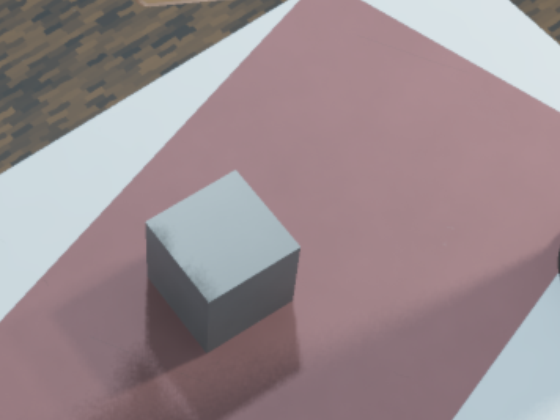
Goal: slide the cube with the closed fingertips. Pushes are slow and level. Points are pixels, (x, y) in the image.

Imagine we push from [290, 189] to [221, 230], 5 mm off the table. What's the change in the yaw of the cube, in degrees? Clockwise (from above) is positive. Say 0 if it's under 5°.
-6

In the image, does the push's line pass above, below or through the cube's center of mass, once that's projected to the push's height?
Above it
